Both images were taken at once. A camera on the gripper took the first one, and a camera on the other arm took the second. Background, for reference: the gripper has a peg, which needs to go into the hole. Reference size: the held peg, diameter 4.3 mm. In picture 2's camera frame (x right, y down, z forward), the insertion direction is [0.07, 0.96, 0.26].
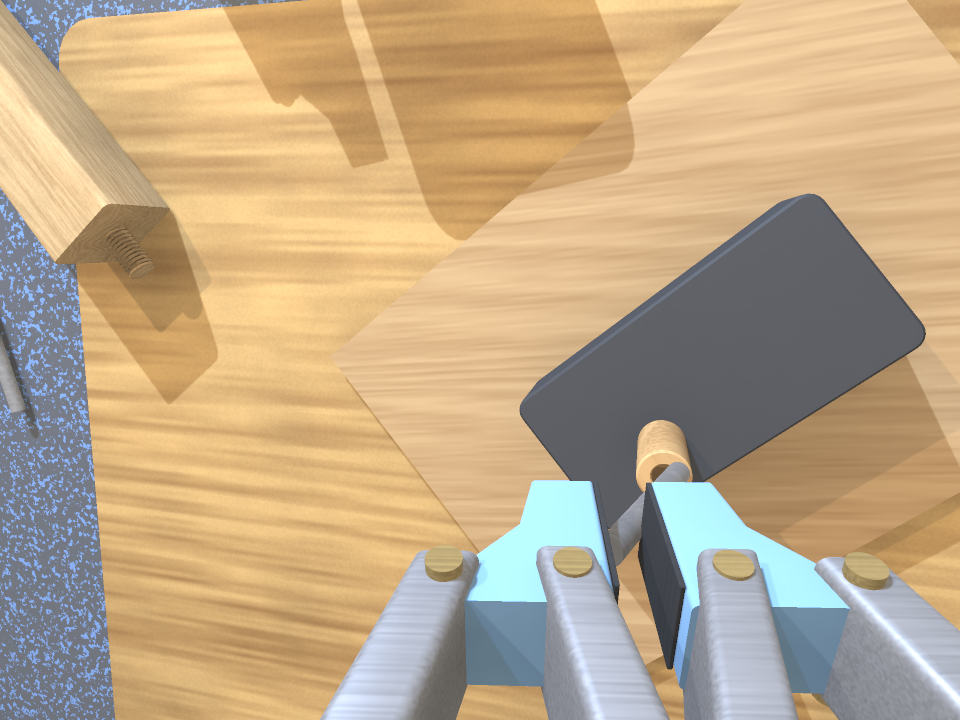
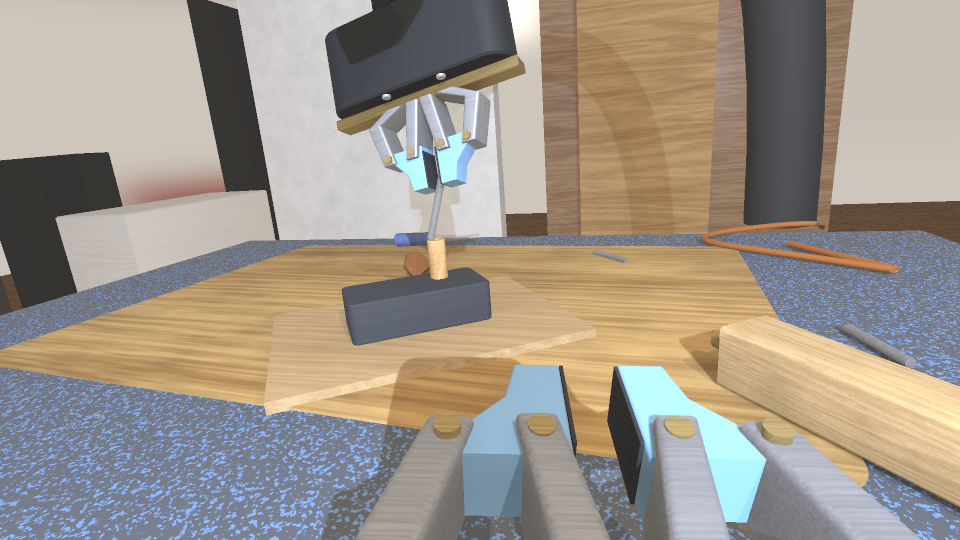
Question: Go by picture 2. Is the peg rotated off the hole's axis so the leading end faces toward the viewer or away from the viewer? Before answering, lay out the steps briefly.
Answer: If it were straight, the peg would be seen about 79° from end-on
It's seen about 73° from end-on
Its back end leans 79 - 73 = 6° toward the viewer, so its leading end points away from the viewer
=> away
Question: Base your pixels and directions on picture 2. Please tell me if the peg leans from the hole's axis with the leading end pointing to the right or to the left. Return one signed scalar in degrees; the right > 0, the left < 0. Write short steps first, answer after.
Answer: Leading end at (430, 238)
30 mm back along its center line: (439, 187)
If it were straight, that would be at (425, 186)
The difference has a component of 14.2 px to the right
At about 1.79 px/mm, that's 14.2 / 1.79 = 7.9 mm
Its back end leans asin(7.9 / 30) = 15° that way, so its leading end points to the left
=> -15
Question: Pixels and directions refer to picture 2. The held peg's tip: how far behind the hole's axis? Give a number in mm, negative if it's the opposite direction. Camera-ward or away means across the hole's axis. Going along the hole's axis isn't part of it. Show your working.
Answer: Picture 2: leading end at (430, 238), hole at (435, 239)
Picture 1: leading end at (678, 472), hole at (664, 477)
Let g be the gap along the axis, d the offset away from picture 2's camera, and s the offset to the right in picture 2
s ≈ -2.9 mm
In picture 2 it looks 0.7 mm out along the axis: 0.98 g + 0.19 d = 0.7
In picture 1 it looks -0.7 mm out along the axis: 0.33 g + 0.89 d + 0.31 s = -0.7
Solving: g = 0.7 mm, d = 0.0 mm
=> 0.0
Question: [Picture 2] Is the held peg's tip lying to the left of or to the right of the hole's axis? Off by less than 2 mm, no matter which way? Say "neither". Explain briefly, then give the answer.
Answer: Leading end at (430, 238), hole at (435, 239)
Gap along the axis ≈ 0.8 mm
Pushed straight in, it lands at (430, 239)
Its miss has a component of 5.0 px to the left
Scale that way ≈ 1.73 px/mm
Offset = 5.0 / 1.73 = 2.9 mm
=> left
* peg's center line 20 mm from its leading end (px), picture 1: (646, 509)
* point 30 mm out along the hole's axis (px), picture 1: (668, 545)
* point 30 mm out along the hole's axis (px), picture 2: (430, 187)
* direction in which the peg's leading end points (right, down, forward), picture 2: [-0.21, 0.92, 0.34]
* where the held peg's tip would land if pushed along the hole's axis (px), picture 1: (678, 471)
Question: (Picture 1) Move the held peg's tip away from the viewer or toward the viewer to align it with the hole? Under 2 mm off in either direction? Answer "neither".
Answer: neither
